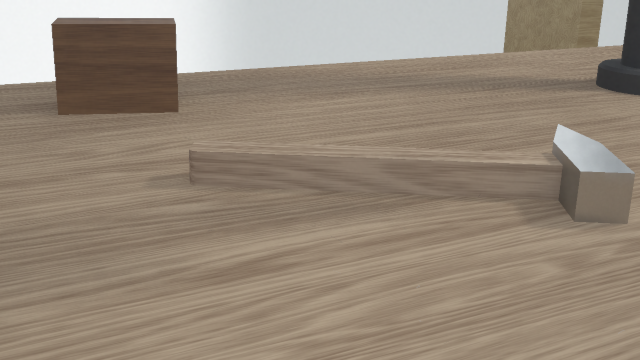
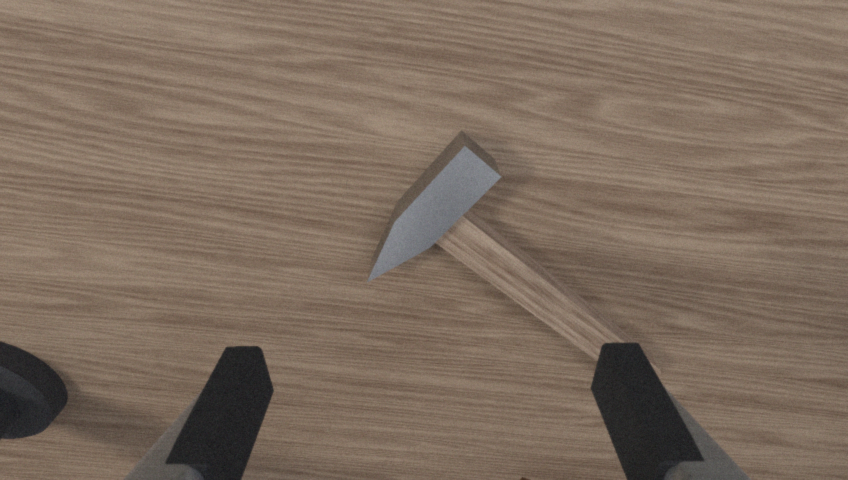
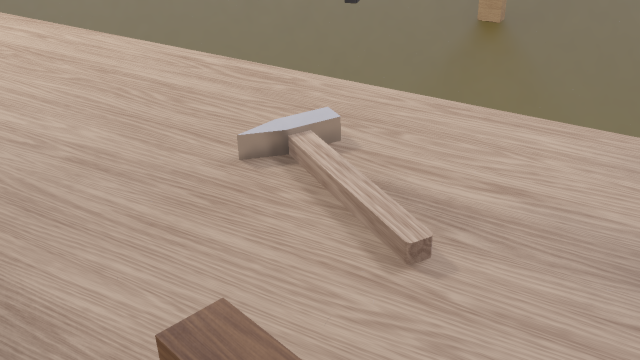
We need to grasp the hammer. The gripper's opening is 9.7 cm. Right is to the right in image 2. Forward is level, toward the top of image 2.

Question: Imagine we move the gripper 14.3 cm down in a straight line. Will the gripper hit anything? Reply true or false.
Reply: true
